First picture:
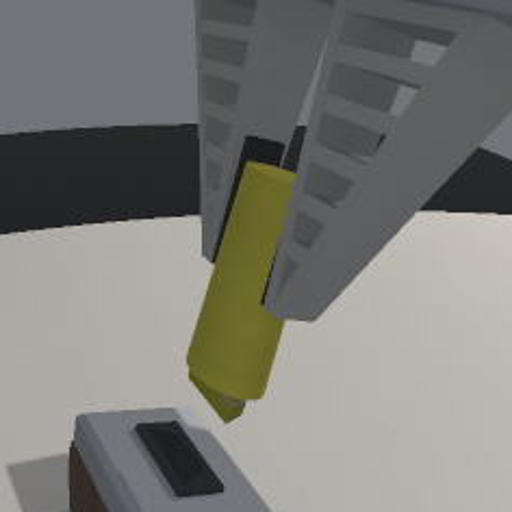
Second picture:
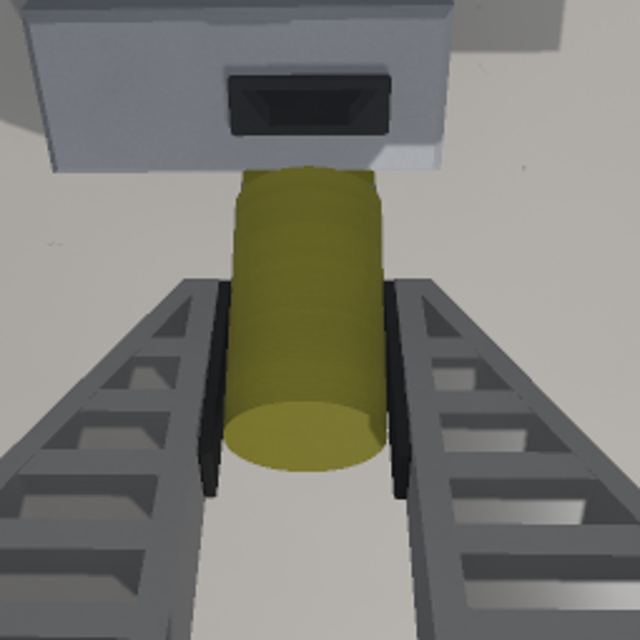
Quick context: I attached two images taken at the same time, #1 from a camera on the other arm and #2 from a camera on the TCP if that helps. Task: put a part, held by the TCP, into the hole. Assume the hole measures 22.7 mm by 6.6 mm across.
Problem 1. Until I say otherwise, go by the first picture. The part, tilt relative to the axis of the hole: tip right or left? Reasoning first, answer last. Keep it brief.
Tip at [217, 400]
30 mm back along its center line: [256, 269]
If it were straight, that would be at [245, 268]
The difference has a component of 10.6 px right
At about 5.17 px/mm, that's 10.6 / 5.17 = 2.1 mm
Its tail end leans asin(2.1 / 30) = 4° that way, so its tip points left
Answer: left

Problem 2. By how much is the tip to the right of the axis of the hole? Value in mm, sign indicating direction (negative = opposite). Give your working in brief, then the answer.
Tip at [217, 400], hole at [178, 453]
Gap along the axis ≈ 12.9 mm
Pushed straight in, it lands at [206, 451]
Its miss has a component of 26.7 px right
Scale that way ≈ 4.57 px/mm
Offset = 26.7 / 4.57 = 5.8 mm
Answer: +5.8

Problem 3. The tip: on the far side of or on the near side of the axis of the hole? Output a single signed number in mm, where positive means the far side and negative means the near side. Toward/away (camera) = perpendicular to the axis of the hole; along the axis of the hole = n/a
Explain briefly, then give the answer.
The first picture: tip at [217, 400], hole at [178, 453]
The second picture: tip at [308, 182], hole at [309, 108]
Let g be the gap along the axis, d the offset away from the first picture's camera, and s the offset to the right in the first picture
s ≈ 5.8 mm
In the first picture it looks 12.6 mm out along the axis: 0.85 g + 0.53 d - 0.01 s = 12.6
In the second picture it looks 0.1 mm across the axis (right is positive): 0.88 d - 0.47 s = 0.1
Solving: g = 12.9 mm, d = 3.2 mm
Answer: +3.2

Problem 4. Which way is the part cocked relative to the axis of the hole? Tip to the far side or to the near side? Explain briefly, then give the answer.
If it were straight, the part would be seen about 63° from end-on
It's seen about 65° from end-on
Its tail end leans 65 - 63 = 2° to the far side, so its tip points to the near side
Answer: near side
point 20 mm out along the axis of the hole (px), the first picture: [194, 371]
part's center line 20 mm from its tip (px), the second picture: [307, 266]
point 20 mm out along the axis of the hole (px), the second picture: [308, 169]
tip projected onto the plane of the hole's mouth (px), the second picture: [309, 143]
